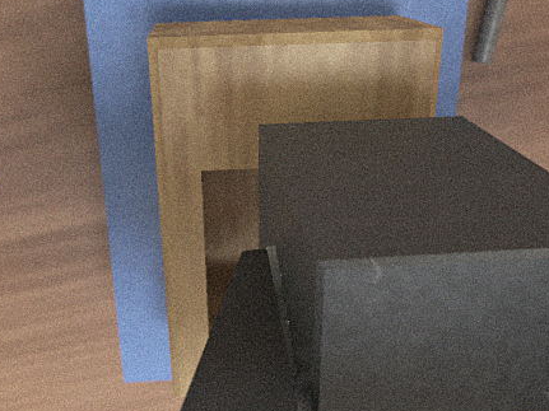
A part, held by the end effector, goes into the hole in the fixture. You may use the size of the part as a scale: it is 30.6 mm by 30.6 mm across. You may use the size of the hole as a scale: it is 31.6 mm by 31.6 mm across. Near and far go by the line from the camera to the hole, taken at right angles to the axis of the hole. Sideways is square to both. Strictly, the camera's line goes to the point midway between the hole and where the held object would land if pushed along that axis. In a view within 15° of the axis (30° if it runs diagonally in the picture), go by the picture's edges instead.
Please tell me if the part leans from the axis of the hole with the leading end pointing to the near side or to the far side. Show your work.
Leading end at (354, 212)
30 mm back along its center line: (421, 318)
If it were straight, that would be at (415, 311)
The difference has a component of 8.6 px to the far side
At about 7.3 px/mm, that's 8.6 / 7.3 = 1.2 mm
Its tail end leans asin(1.2 / 30) = 2° that way, so its leading end points to the near side
Final answer: near side
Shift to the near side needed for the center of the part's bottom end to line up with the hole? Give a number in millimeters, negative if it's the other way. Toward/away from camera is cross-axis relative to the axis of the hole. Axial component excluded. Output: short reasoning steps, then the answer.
Leading end at (354, 212), hole at (297, 254)
Gap along the axis ≈ 5.7 mm
Pushed straight in, it lands at (346, 199)
Its miss has a component of 29.4 px to the near side
Scale that way ≈ 5.33 px/mm
Offset = 29.4 / 5.33 = 5.5 mm
Final answer: -5.5
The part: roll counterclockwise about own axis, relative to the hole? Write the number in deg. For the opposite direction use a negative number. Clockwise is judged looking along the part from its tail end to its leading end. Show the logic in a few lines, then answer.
Across its leading end, its midline runs from (262, 217) to (445, 208)
Matched to the hole, that would run from (262, 217) to (445, 207)
So it's rolled about 0°
Final answer: 0
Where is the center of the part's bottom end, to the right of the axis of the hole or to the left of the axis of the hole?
right
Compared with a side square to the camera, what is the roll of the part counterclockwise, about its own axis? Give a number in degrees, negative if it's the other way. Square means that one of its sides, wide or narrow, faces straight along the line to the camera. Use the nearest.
-32
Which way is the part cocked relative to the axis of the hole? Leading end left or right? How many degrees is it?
1 deg left
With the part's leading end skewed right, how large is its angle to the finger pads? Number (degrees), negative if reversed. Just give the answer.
-1
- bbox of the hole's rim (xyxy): [201, 162, 394, 337]
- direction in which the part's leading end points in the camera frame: [-0.08, -0.39, 0.92]
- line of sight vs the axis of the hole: 27 deg
